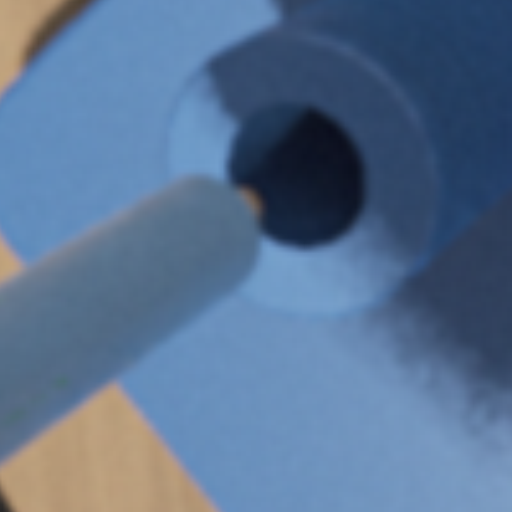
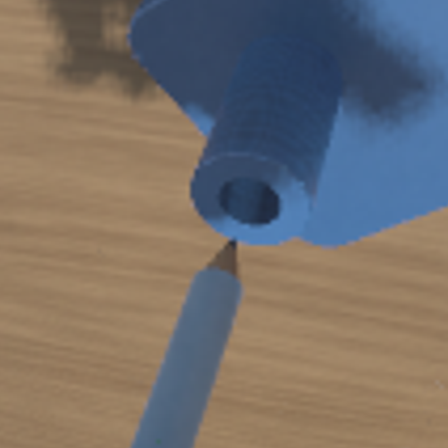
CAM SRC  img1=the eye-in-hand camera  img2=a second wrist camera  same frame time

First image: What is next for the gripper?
It's lined up and straight, so slide it straight in.
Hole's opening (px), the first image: (295, 176)
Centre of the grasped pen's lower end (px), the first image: (256, 199)
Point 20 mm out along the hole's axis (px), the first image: (209, 234)
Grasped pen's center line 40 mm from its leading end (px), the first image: (45, 340)
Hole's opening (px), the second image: (249, 202)
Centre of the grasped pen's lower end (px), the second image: (233, 239)
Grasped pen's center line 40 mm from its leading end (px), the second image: (172, 417)
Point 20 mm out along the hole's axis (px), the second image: (224, 278)
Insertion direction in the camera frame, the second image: [0.30, -0.69, 0.65]
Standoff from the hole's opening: 10.8 mm
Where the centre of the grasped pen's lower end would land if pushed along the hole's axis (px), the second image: (246, 199)
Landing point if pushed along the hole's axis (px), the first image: (300, 169)
